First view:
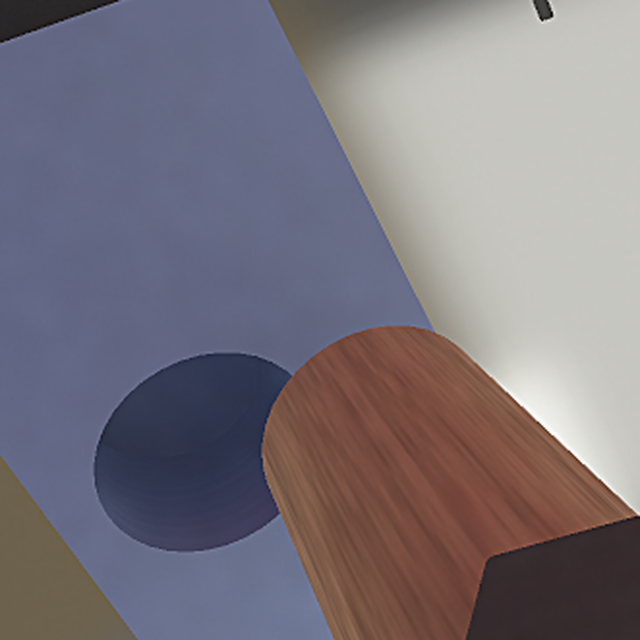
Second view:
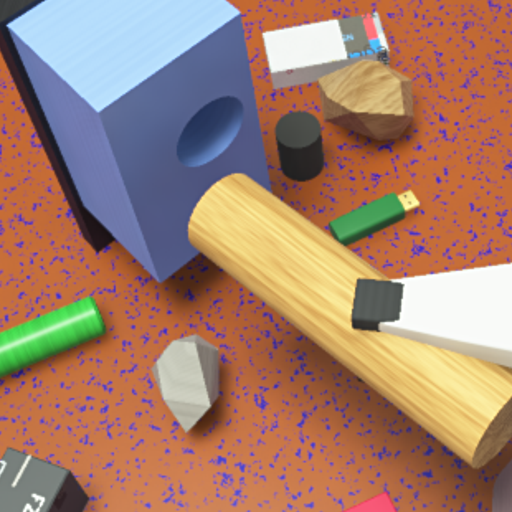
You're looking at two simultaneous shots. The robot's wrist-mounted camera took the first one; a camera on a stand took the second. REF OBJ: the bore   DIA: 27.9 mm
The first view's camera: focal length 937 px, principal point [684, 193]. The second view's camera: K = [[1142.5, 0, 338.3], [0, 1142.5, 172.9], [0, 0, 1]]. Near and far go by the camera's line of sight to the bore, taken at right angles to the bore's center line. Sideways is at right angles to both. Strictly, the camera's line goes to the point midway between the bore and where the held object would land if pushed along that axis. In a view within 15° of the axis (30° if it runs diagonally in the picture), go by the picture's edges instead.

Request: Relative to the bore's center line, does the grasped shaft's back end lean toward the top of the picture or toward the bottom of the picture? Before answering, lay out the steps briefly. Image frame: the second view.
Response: Tip at [221, 211]
50 mm back along its center line: [338, 300]
If it were straight, that would be at [330, 314]
The difference has a component of 16.1 px toward the top of the picture
At about 3.45 px/mm, that's 16.1 / 3.45 = 4.7 mm
Its back end leans asin(4.7 / 50) = 5° that way, so its tip points toward the bottom of the picture
Final answer: Up
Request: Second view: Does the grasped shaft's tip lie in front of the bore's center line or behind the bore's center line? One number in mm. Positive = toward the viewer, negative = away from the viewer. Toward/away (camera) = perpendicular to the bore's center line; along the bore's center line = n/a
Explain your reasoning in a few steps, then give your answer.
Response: The second view: tip at [221, 211], bore at [210, 131]
The first view: tip at [381, 431], bore at [213, 452]
Let g be the gap along the axis, d the offset away from the second view's camera, and s the offset downward in the second view
s ≈ 16.4 mm
In the second view it looks 18.9 mm out along the axis: 0.85 g + 0.53 d - 0.01 s = 18.9
In the first view it looks 8.0 mm out along the axis: 0.38 g - 0.86 d - 0.34 s = 8.0
Solving: g = 25.3 mm, d = -4.6 mm
Final answer: 4.6
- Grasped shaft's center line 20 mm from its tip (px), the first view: [435, 507]
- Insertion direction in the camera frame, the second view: [-0.68, -0.59, 0.44]
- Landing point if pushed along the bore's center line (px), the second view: [170, 163]
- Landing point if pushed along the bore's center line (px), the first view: [323, 376]
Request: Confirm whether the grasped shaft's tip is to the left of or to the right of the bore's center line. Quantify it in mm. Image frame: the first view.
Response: 15.1 mm right
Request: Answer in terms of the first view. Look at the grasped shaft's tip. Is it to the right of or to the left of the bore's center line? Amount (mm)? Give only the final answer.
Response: 15.1 mm right
